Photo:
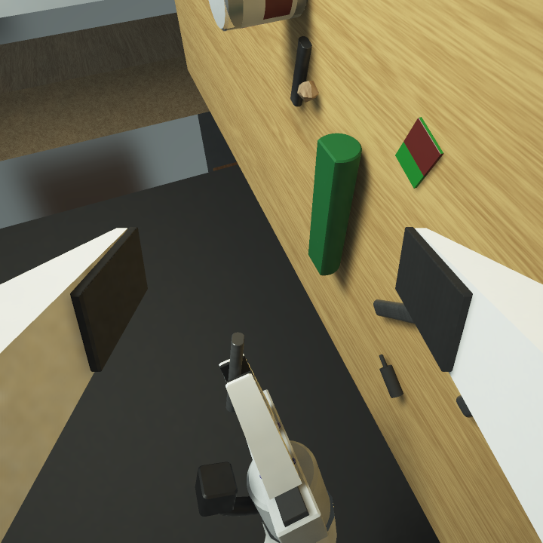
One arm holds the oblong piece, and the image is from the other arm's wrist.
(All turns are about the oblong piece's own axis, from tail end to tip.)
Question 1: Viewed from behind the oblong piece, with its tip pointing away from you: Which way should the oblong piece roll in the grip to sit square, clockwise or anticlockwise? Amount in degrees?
17 degrees clockwise

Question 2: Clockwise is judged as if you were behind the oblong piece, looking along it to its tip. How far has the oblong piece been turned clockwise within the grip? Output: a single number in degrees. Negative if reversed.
-17

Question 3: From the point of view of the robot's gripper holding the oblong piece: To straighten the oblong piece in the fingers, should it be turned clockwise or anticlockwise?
Clockwise

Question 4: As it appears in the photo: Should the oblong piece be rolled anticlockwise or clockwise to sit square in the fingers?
Anticlockwise
